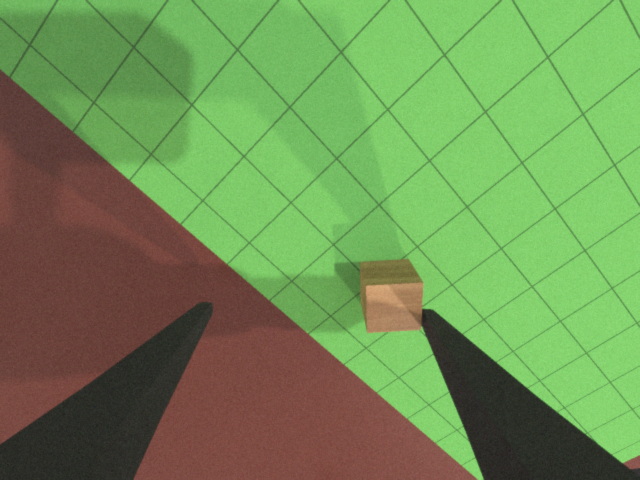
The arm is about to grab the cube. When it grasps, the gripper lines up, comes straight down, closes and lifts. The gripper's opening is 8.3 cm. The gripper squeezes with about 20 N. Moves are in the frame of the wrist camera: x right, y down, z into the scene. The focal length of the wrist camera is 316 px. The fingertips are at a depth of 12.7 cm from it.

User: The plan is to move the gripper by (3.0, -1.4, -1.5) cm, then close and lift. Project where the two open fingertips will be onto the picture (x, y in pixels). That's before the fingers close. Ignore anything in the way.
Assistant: (283, 276) and (517, 283)

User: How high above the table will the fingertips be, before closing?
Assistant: 2.3 cm

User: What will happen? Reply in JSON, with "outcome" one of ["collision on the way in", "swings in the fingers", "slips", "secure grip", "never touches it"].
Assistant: {"outcome": "never touches it"}

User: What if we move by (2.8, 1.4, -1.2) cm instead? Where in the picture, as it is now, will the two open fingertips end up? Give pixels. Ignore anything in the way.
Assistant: (277, 351) and (505, 358)

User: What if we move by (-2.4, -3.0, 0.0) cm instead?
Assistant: (153, 232) and (360, 238)

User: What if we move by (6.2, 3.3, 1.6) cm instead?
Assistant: (361, 373) and (544, 378)
